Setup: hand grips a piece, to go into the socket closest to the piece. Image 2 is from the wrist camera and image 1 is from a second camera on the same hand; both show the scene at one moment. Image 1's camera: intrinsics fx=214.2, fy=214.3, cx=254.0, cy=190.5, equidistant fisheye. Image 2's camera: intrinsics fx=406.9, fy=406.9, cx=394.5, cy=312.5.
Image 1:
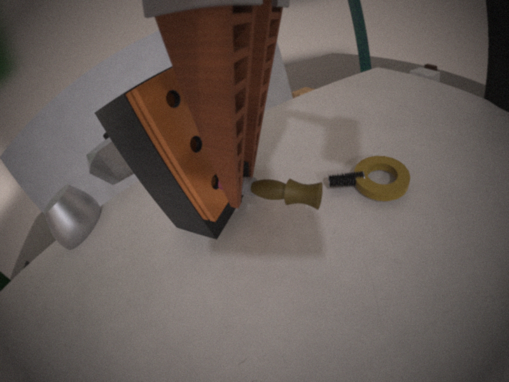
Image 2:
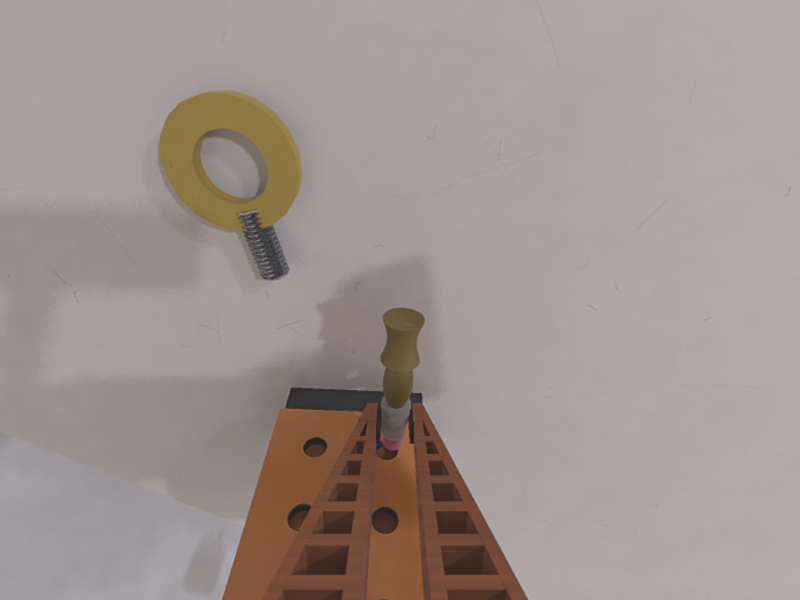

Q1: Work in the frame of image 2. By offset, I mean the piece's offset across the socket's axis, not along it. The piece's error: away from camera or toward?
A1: Toward the camera.
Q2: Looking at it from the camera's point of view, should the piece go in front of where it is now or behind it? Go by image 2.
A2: behind
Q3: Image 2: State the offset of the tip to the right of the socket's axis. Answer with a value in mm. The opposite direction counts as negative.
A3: 1.9
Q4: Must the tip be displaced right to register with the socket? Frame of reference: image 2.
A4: No
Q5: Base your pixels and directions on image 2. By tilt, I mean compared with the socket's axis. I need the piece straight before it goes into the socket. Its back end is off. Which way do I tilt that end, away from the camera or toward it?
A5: Toward the camera.
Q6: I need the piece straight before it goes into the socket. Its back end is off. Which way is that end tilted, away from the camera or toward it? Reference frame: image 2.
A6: Away from the camera.
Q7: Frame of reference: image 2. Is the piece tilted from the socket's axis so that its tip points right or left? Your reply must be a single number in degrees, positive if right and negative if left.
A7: 0.0
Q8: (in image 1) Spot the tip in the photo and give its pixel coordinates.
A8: (221, 183)
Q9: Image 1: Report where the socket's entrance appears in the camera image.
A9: (216, 181)
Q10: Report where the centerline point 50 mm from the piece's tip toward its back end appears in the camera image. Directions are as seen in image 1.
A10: (318, 195)
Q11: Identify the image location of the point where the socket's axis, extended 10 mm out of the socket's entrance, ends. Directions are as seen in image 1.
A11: (231, 183)
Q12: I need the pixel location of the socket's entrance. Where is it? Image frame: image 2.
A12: (386, 449)
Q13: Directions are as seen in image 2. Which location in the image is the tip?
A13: (392, 442)
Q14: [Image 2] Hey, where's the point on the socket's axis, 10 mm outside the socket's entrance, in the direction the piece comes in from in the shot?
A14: (387, 431)
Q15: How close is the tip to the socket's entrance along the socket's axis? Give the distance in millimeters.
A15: 5.8 mm
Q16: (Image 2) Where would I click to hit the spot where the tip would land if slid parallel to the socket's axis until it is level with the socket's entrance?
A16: (391, 453)
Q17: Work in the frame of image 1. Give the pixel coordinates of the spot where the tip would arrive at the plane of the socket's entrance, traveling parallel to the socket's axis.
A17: (213, 182)
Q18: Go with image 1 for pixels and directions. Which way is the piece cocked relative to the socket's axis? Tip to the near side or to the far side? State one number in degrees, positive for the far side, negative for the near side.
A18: -1.9
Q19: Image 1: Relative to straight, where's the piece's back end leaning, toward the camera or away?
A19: It's leaning away from the camera.
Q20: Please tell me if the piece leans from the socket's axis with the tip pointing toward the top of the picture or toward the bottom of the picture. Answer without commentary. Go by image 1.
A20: Up
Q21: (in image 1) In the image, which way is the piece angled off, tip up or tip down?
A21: Tip up
